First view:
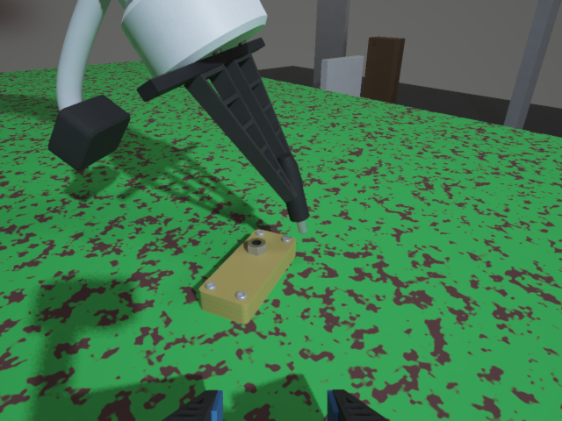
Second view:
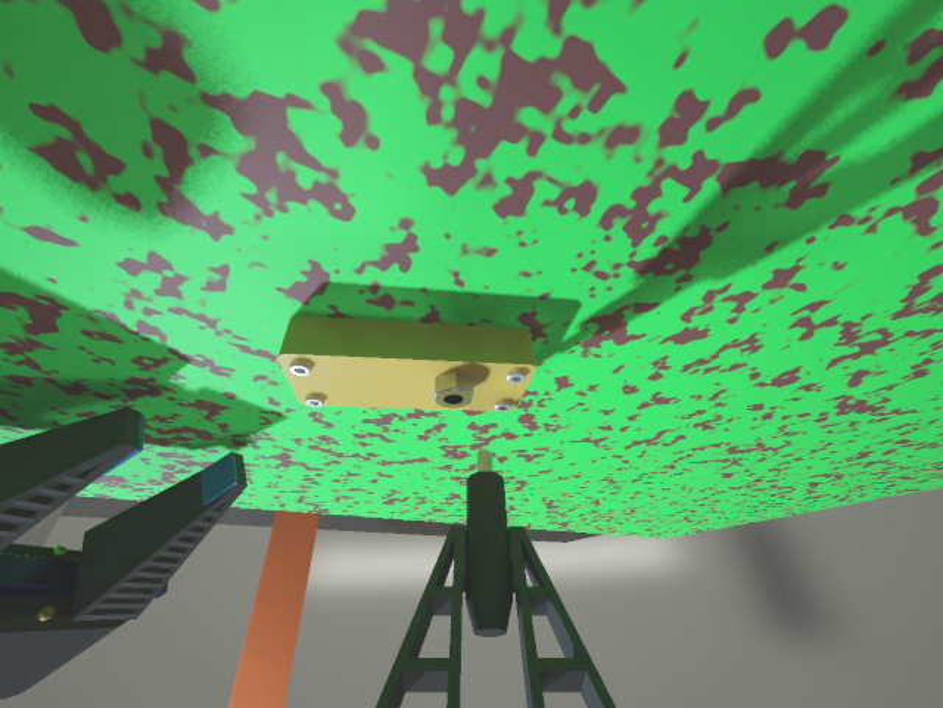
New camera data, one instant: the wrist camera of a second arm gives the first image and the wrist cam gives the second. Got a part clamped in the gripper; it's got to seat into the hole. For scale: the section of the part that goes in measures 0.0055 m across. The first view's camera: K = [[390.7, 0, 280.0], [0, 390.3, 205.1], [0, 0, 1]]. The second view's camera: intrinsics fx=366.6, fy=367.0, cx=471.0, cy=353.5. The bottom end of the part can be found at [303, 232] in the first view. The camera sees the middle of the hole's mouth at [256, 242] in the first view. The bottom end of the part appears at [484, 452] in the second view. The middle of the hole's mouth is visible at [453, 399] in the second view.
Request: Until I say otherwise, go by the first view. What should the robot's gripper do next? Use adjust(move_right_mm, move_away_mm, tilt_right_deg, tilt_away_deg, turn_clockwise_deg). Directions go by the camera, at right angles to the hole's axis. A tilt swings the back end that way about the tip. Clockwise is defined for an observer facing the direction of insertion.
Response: adjust(-29.1, -2.0, 14, -1, 0)
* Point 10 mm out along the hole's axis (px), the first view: [256, 228]
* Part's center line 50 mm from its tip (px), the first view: [285, 158]
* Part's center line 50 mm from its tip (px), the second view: [489, 625]
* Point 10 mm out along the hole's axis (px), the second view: [454, 430]
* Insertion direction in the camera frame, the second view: [-0.04, -0.82, 0.57]
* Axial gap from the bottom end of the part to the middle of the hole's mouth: 7 mm
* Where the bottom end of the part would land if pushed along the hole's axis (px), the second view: [483, 434]
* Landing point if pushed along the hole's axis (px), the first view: [302, 241]
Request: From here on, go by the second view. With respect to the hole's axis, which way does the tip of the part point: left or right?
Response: Right
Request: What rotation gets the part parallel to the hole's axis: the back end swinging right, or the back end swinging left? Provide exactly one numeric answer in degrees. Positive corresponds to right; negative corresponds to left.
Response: +2
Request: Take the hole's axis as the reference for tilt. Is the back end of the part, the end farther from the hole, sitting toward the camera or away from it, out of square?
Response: Toward the camera
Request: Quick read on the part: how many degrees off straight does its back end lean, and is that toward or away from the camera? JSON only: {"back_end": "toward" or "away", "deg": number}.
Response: {"back_end": "toward", "deg": 14}
